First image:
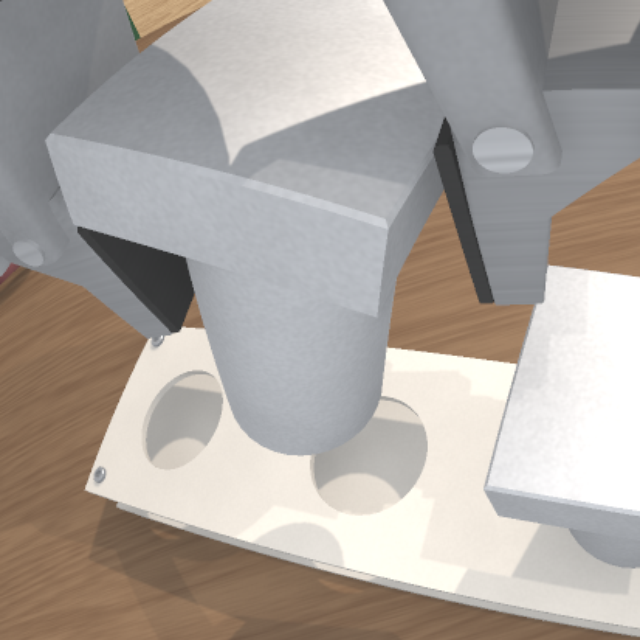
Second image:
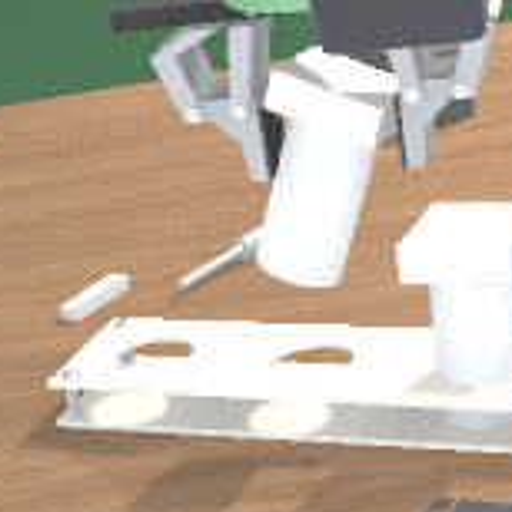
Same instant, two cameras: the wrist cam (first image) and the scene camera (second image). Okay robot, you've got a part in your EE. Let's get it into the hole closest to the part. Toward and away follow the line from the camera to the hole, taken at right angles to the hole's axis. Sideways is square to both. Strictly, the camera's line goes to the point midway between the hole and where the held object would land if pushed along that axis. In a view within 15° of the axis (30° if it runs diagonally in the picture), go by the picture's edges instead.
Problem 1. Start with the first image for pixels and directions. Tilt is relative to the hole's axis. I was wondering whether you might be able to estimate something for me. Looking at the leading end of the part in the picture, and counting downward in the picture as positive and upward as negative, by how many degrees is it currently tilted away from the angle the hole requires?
+16°
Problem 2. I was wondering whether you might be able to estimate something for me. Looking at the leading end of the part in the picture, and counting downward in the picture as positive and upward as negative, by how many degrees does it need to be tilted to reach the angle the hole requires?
-16°
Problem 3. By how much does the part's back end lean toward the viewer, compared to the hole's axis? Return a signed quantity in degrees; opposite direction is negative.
15
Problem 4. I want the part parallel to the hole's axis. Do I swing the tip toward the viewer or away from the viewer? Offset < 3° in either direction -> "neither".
Toward
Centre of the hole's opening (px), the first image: (366, 453)
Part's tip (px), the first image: (304, 380)
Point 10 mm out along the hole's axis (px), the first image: (351, 435)
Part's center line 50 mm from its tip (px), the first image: (293, 167)
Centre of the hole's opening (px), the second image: (312, 359)
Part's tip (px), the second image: (298, 266)
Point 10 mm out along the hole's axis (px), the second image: (308, 333)
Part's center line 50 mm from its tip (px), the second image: (335, 123)
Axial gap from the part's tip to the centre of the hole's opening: 34 mm
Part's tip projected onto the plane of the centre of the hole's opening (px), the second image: (312, 359)
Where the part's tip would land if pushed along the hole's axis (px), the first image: (366, 453)
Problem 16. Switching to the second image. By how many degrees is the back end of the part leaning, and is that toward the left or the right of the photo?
22°, toward the right.
